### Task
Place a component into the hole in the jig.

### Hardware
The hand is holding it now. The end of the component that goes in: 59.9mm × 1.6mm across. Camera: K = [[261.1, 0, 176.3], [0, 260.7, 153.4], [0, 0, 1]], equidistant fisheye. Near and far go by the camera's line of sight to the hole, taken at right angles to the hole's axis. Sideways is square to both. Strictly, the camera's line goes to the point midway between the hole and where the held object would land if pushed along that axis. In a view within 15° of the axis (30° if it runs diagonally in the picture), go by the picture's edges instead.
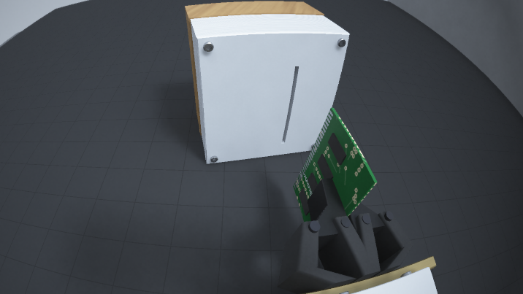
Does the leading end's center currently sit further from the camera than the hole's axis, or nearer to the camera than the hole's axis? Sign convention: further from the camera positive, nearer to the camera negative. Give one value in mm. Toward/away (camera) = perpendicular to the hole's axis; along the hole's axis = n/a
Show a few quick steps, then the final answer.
Leading end at [311, 152], hole at [290, 108]
Gap along the axis ≈ 36.7 mm
Pushed straight in, it lands at [288, 110]
Its miss has a component of 0.5 px further from the camera
Scale that way ≈ 1.14 px/mm
Offset = 0.5 / 1.14 = 0.4 mm
=> 0.4
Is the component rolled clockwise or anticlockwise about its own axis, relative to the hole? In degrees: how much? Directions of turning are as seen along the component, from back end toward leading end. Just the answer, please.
Clockwise, 7 degrees
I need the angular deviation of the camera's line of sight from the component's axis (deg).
53 degrees
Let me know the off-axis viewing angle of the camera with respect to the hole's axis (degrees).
44 degrees
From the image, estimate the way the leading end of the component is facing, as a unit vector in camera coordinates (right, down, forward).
[0.00, -0.73, 0.69]
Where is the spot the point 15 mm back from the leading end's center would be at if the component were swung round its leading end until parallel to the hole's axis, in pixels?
[322, 173]
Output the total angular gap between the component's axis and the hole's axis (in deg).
3 degrees
